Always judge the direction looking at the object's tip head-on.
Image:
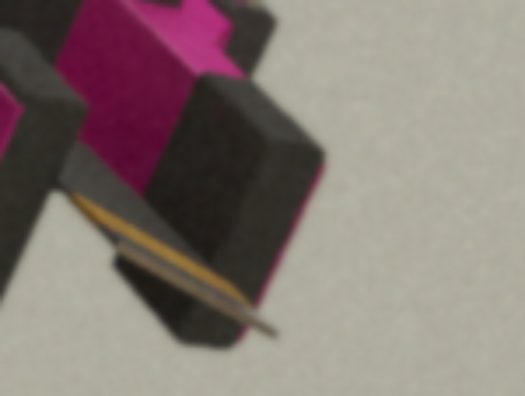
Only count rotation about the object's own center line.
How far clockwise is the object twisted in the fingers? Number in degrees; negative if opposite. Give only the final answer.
+17

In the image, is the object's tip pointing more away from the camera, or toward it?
toward

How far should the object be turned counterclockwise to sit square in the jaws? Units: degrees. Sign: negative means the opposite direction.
+17
